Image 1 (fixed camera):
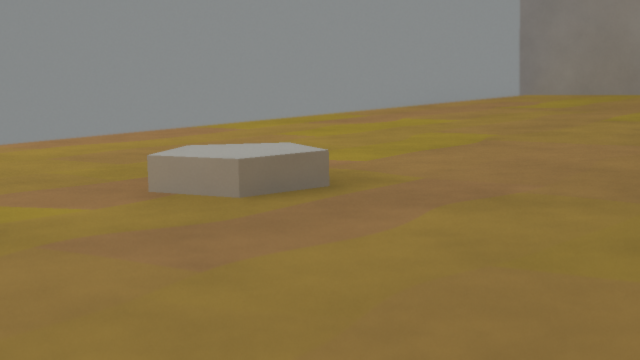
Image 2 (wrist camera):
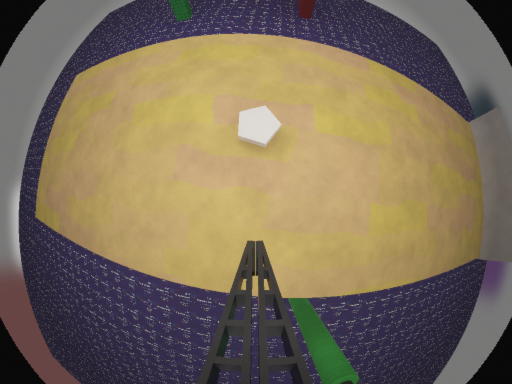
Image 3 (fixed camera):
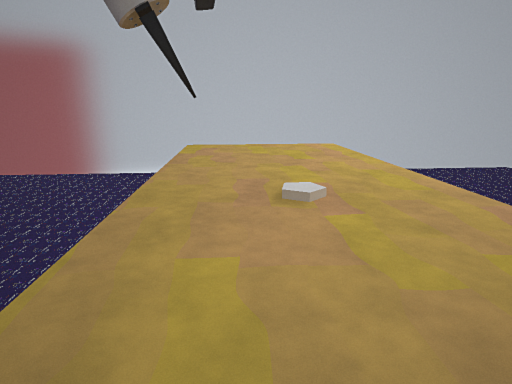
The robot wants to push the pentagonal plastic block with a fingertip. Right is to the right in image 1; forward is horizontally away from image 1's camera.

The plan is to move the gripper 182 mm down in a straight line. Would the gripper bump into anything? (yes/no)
yes
